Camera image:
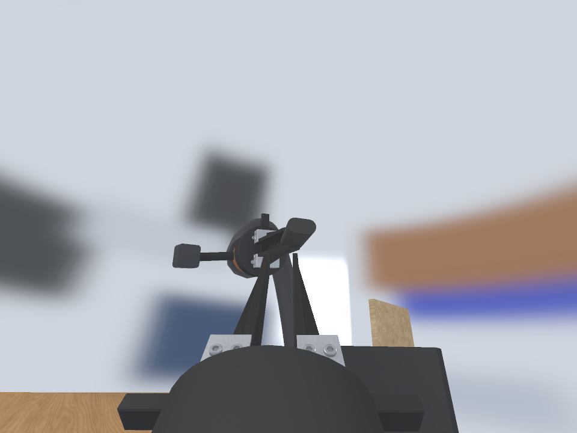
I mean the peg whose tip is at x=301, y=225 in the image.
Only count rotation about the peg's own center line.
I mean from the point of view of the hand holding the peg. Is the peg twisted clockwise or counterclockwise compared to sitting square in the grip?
counterclockwise
